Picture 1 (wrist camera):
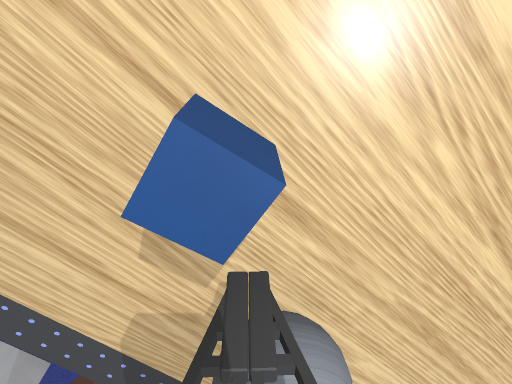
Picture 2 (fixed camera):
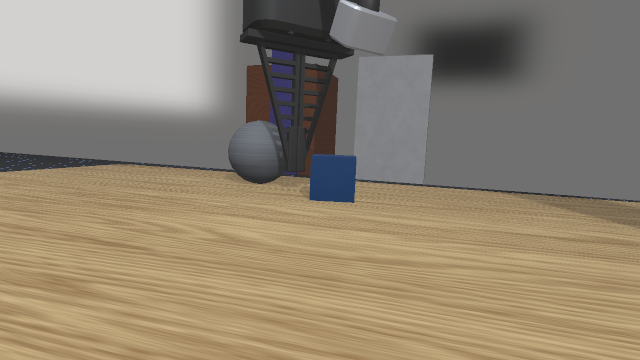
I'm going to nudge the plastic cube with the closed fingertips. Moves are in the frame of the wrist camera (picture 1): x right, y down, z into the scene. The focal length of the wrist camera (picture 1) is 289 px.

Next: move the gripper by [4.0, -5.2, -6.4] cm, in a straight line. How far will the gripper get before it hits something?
All the way

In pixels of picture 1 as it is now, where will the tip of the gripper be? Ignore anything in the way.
[450, 98]

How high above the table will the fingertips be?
5.0 cm
